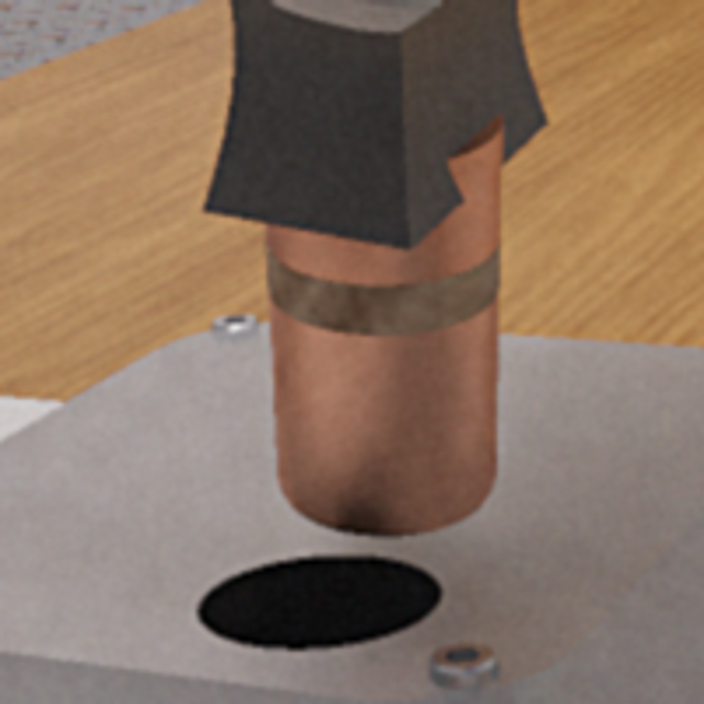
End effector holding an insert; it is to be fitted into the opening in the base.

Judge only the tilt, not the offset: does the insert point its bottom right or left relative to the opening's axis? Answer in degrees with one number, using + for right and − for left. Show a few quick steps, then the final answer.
Bottom at (387, 484)
30 mm back along its center line: (380, 64)
If it were straight, that would be at (352, 44)
The difference has a component of 23.9 px right
At about 15.51 px/mm, that's 23.9 / 15.51 = 1.5 mm
Its tail end leans asin(1.5 / 30) = 3° that way, so its bottom points left
Answer: -3
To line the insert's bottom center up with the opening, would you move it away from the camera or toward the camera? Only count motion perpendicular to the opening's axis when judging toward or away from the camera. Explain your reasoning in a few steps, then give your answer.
Bottom at (387, 484), opening at (319, 600)
Gap along the axis ≈ 6.4 mm
Pushed straight in, it lands at (393, 568)
Its miss has a component of 25.5 px away from the camera
Scale that way ≈ 5.21 px/mm
Offset = 25.5 / 5.21 = 4.9 mm
Answer: Toward
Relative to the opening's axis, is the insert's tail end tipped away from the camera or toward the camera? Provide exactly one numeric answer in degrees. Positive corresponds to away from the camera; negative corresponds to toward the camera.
-10
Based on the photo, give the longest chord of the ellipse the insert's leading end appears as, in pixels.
207 px
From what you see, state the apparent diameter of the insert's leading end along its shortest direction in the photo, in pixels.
102 px
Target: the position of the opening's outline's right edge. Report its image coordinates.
(442, 590)
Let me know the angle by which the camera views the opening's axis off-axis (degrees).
68 degrees
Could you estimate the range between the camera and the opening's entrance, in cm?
16.9 cm
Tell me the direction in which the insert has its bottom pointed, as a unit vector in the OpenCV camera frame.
[0.00, 0.76, 0.64]
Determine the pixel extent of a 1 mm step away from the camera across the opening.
5.3
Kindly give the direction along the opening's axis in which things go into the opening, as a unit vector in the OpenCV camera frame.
[0.07, 0.86, 0.51]
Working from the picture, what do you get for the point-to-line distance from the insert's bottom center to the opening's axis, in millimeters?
7.4 mm
